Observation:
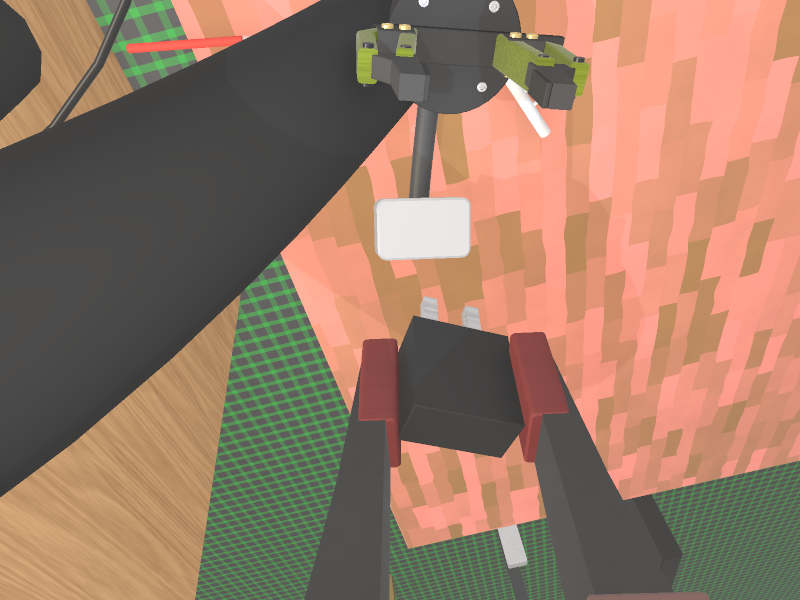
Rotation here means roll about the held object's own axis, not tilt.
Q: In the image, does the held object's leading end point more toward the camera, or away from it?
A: away
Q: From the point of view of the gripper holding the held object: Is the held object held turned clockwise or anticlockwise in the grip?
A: clockwise
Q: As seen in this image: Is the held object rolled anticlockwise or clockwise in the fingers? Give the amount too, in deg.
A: 19.2 degrees clockwise
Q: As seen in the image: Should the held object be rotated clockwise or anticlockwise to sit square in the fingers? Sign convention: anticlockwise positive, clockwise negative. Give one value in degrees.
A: 19.2
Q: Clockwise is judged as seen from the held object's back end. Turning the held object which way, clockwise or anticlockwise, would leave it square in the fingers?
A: anticlockwise
